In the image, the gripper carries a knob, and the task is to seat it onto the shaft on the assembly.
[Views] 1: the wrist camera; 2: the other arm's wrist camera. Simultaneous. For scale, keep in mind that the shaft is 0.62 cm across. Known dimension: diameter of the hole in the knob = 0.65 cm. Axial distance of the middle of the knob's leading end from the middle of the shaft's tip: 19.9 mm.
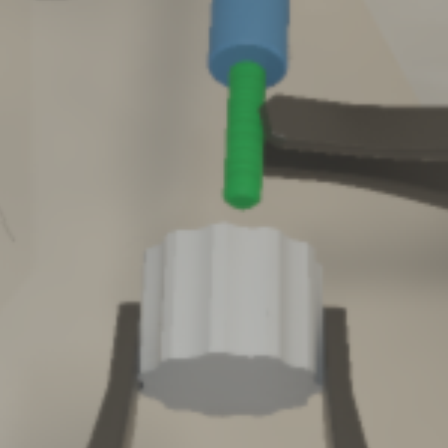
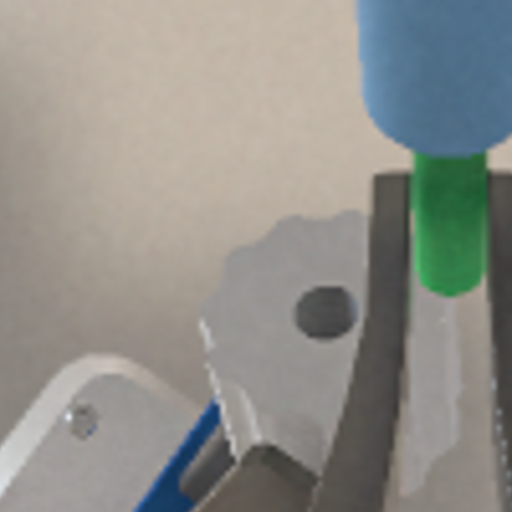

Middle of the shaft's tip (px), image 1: (242, 202)
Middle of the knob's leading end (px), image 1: (232, 265)
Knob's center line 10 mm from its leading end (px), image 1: (230, 331)
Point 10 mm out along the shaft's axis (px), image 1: (239, 257)
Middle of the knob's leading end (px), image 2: (326, 312)
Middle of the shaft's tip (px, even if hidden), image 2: (450, 272)
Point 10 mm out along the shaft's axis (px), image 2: (451, 329)
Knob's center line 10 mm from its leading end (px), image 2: (336, 366)
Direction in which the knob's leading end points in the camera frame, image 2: [-0.05, -0.57, -0.82]
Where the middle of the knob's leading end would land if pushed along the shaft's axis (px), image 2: (314, 199)
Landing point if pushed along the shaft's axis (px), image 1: (237, 148)
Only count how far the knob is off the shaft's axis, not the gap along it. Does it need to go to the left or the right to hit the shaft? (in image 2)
right
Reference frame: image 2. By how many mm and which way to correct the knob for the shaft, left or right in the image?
12 mm right
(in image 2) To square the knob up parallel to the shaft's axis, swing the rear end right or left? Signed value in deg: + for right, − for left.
-2.7
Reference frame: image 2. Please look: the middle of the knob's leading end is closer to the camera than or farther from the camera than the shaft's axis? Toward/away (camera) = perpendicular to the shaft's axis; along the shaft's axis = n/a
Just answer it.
Farther
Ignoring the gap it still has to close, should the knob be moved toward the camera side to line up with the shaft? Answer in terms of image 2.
Yes
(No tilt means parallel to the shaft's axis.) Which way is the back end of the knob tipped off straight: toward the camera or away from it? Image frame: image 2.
The back end is tipped toward the camera.
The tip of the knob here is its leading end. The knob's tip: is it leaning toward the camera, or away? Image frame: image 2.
away
